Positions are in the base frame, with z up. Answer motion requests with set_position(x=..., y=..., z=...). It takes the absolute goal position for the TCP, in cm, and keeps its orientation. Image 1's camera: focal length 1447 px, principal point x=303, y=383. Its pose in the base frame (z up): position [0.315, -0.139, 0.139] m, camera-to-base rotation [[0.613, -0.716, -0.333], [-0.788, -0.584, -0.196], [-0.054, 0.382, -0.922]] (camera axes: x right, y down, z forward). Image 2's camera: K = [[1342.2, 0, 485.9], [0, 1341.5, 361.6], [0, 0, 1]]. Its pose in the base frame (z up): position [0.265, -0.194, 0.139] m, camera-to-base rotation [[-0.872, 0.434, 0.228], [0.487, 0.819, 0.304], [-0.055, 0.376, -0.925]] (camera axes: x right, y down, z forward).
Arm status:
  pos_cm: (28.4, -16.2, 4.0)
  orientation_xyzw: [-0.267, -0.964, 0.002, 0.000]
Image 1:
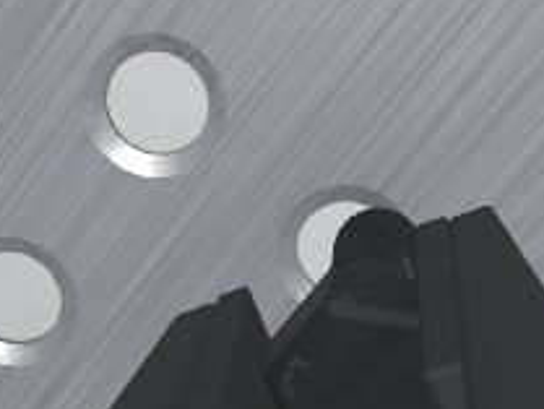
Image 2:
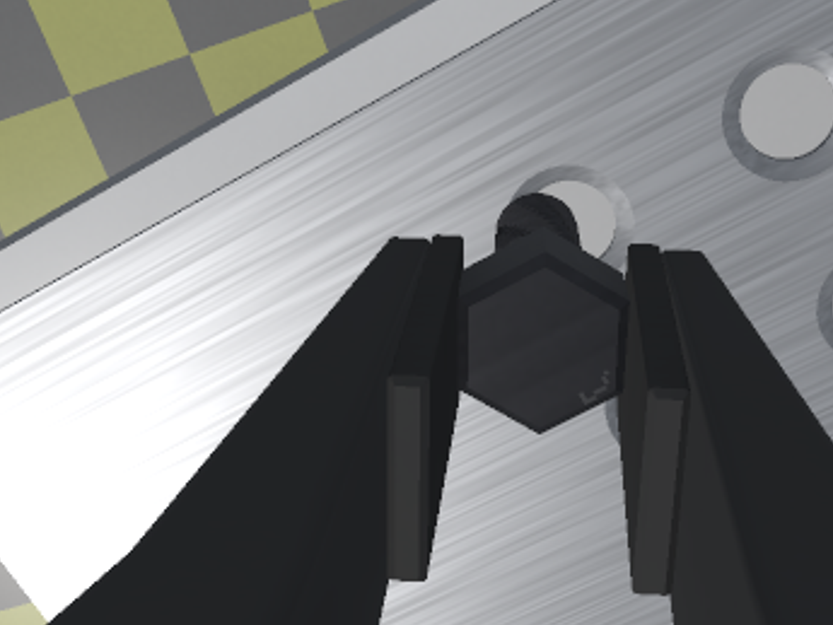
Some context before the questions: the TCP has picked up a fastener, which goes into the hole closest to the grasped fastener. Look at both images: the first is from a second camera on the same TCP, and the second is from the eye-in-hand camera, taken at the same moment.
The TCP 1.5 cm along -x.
set_position(x=26.9, y=-16.2, z=4.0)
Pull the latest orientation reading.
[-0.267, -0.964, 0.002, 0.000]
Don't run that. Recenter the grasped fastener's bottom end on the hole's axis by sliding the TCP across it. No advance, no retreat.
set_position(x=28.1, y=-16.0, z=4.0)
